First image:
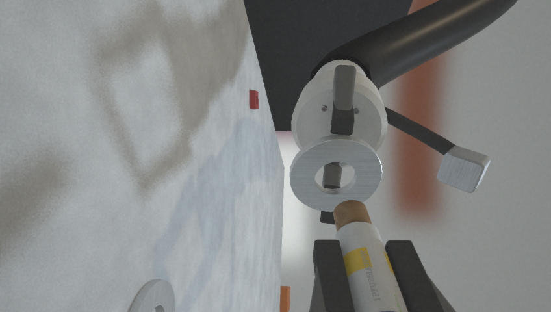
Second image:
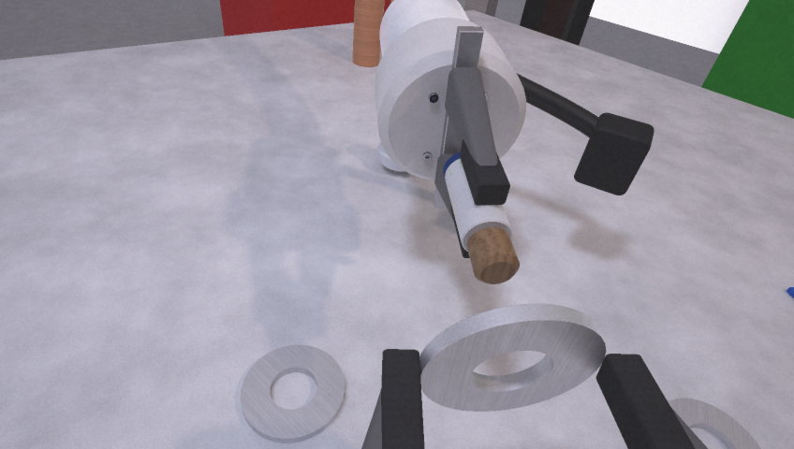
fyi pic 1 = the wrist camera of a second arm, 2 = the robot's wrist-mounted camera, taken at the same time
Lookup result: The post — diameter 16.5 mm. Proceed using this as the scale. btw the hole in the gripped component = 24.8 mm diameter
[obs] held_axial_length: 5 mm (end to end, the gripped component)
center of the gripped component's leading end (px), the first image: x=335, y=178
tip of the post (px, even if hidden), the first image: x=349, y=209
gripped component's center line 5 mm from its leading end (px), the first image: x=334, y=173
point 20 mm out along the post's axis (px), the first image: x=341, y=184
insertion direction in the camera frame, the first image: [0.00, 0.56, -0.83]
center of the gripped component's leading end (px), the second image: x=506, y=356
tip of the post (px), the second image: x=498, y=273
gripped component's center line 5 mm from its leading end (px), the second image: x=511, y=371
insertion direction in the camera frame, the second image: [-0.08, -0.70, 0.71]
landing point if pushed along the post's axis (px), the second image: x=483, y=275
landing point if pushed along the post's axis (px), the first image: x=345, y=216
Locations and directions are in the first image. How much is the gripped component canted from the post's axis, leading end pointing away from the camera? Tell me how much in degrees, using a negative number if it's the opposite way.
0
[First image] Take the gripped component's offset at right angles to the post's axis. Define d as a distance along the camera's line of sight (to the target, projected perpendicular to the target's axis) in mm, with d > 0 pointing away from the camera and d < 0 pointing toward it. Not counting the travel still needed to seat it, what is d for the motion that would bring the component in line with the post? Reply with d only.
-4.4
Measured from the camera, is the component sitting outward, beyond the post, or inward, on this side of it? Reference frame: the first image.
Outward
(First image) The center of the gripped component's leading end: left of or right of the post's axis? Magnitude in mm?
left, 2.6 mm
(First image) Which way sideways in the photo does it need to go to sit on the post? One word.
right
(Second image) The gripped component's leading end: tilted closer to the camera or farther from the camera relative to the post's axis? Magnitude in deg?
0°
